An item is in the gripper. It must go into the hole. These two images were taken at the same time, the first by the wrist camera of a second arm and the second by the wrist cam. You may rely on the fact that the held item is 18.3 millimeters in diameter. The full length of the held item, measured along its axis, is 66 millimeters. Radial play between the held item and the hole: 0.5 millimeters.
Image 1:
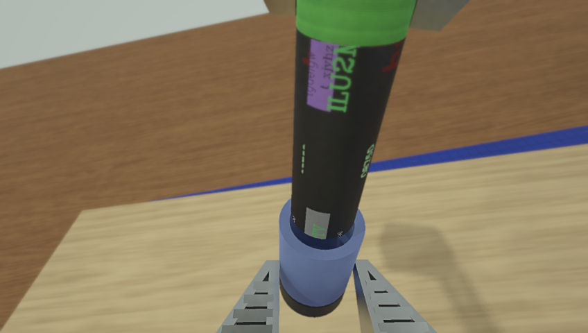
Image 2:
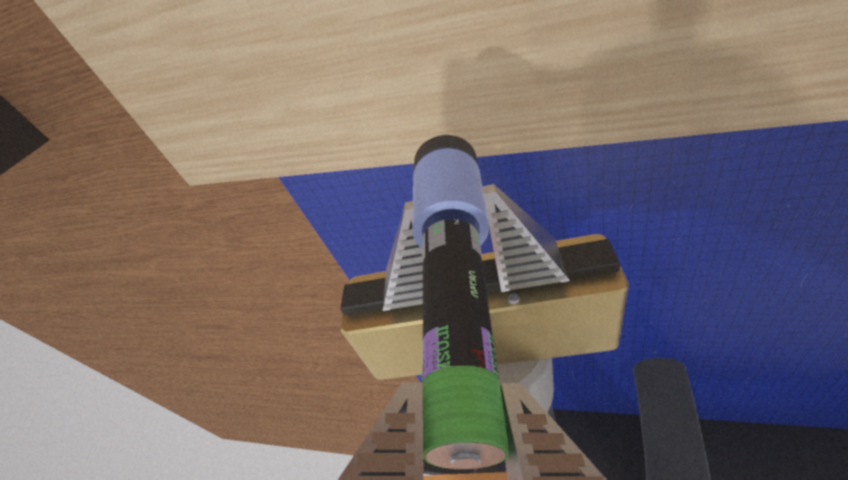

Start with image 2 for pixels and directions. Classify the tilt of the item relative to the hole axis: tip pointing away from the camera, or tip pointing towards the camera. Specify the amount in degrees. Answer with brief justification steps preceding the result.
Tip at (450,239)
50 mm back along its center line: (460,387)
If it were straight, that would be at (462,387)
The difference has a component of 0.1 px towards the camera
At about 1.91 px/mm, that's 0.1 / 1.91 = 0.1 mm
Its rear end leans asin(0.1 / 50) = 0° that way
Answer: 0°
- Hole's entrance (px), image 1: (321,220)
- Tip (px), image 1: (322,212)
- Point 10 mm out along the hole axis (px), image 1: (325,198)
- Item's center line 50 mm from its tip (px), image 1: (351,22)
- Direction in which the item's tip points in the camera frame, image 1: [-0.03, 0.74, 0.67]
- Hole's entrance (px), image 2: (450,230)
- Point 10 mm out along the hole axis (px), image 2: (452,252)
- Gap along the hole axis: 4.0 mm
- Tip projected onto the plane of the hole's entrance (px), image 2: (450,230)
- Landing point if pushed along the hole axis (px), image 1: (321,220)
